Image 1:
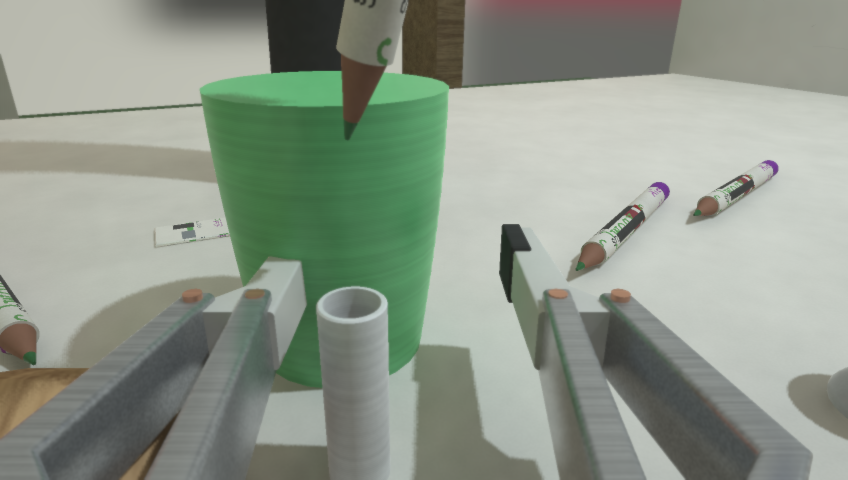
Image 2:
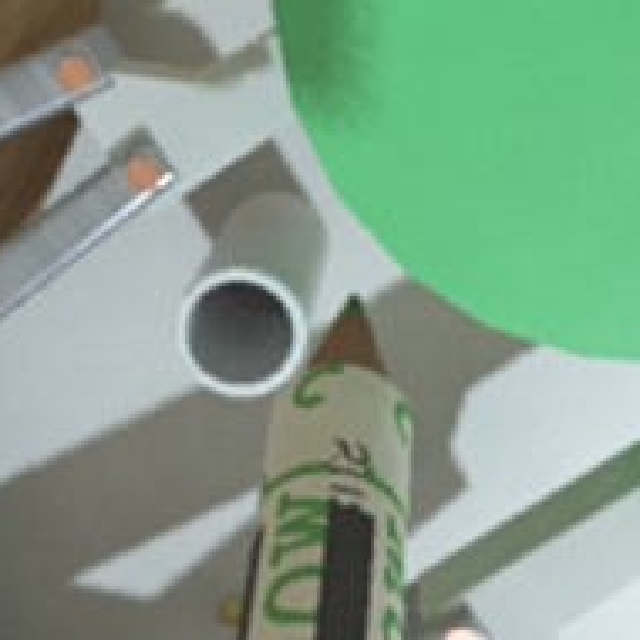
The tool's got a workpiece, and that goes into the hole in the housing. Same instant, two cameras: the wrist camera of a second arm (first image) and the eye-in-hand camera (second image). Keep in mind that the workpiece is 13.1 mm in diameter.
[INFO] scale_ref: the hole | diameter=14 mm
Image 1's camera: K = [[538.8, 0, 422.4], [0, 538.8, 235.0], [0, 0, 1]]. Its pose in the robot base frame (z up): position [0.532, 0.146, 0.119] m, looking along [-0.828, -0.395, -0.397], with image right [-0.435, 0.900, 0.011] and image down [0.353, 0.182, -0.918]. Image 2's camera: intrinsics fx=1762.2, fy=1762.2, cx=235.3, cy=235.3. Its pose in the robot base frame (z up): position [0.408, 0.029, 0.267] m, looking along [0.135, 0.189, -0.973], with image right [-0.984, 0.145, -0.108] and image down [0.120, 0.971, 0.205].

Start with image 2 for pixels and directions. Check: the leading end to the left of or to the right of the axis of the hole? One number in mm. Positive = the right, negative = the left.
15.7
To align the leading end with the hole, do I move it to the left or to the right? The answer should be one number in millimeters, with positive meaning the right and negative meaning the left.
-15.7
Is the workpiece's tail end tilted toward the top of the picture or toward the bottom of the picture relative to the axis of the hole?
down
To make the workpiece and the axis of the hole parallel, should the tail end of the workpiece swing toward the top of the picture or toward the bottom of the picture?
up
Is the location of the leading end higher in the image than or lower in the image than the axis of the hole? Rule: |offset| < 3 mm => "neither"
higher
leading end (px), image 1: (347, 139)
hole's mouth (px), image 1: (352, 302)
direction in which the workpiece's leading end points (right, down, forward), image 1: [-0.27, 0.79, 0.55]
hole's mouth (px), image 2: (239, 333)
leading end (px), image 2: (354, 298)
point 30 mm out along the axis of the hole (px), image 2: (210, 404)
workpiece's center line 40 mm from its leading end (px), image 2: (327, 551)
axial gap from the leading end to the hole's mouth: 34.6 mm
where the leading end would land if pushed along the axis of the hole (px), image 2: (366, 231)
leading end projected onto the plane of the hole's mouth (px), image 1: (352, 264)
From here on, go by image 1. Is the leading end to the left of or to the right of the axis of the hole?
right
